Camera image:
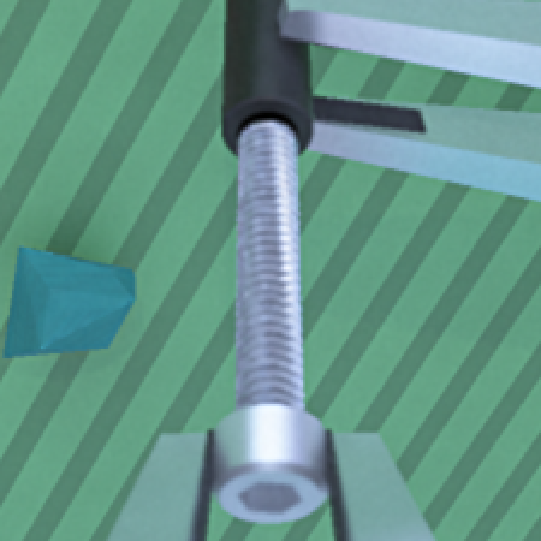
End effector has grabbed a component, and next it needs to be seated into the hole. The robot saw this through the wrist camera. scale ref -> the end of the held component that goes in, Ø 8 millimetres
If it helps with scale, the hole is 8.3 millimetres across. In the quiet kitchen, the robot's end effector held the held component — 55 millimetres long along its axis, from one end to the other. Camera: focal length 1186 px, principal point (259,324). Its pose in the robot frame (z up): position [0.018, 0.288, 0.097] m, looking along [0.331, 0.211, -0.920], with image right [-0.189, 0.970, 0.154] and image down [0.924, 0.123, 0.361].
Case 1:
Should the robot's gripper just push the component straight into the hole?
Yes. It's lined up and straight, so guide it straight in.
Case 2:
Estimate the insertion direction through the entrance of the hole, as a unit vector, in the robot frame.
[-0.51, 0.04, -0.86]
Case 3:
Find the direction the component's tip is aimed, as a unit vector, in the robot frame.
[-0.51, 0.04, -0.86]
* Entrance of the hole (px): (267,133)
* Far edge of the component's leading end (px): (267,163)
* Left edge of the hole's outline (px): (237,133)
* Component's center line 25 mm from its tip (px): (268,282)
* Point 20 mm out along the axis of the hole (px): (268,241)
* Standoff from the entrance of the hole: 1.9 mm
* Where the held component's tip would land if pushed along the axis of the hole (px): (267,133)
